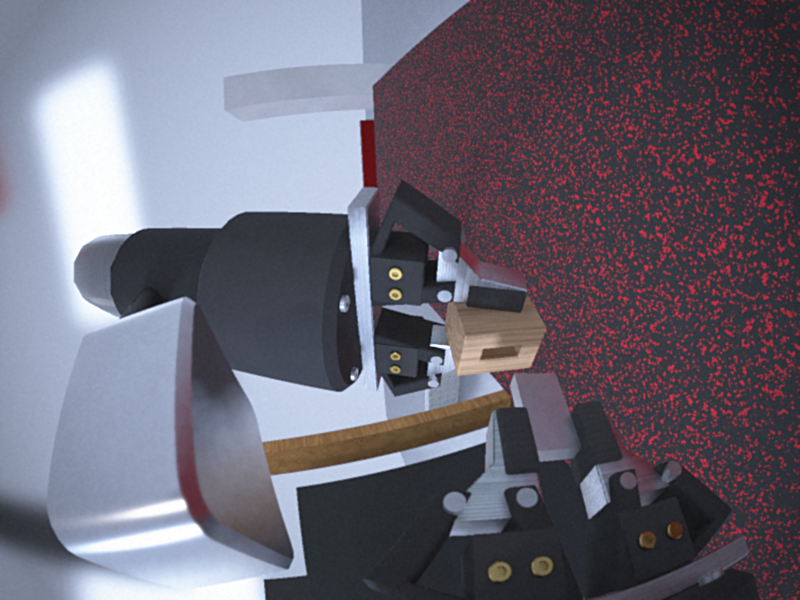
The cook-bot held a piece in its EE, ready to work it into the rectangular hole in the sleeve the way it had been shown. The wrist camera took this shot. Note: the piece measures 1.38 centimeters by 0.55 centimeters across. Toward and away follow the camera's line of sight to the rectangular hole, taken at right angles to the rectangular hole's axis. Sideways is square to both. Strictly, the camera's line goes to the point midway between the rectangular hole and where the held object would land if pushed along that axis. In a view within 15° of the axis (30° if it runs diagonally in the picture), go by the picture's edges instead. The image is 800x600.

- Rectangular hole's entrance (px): [501, 353]
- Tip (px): [532, 379]
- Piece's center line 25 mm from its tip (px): [552, 447]
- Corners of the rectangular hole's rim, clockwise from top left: [483, 349], [522, 346], [518, 357], [480, 361]
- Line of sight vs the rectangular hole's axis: 53 deg
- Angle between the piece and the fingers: 0 deg
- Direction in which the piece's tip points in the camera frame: [0.06, -0.55, 0.84]
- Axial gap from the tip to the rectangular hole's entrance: 13.2 mm
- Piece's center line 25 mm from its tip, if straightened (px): [560, 450]
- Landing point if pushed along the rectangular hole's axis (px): [519, 348]
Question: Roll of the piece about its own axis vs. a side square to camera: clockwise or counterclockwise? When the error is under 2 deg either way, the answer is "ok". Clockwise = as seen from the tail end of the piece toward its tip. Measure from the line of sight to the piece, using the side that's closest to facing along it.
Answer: Clockwise
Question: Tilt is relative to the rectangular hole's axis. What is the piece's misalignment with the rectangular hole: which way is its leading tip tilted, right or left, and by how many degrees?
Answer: Right, 5 degrees
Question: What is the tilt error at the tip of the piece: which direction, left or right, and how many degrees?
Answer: Right, 5°
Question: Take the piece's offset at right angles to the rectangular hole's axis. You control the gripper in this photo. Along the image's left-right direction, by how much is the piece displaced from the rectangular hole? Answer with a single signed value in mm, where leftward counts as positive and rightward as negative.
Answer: -6.2 mm
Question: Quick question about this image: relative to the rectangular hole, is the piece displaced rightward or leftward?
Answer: It's displaced rightward.
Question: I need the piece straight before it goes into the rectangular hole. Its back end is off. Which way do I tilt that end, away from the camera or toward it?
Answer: Away from the camera.
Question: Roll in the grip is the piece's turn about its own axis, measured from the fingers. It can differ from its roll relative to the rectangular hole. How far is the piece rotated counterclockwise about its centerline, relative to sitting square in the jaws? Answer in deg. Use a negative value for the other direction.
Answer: -2
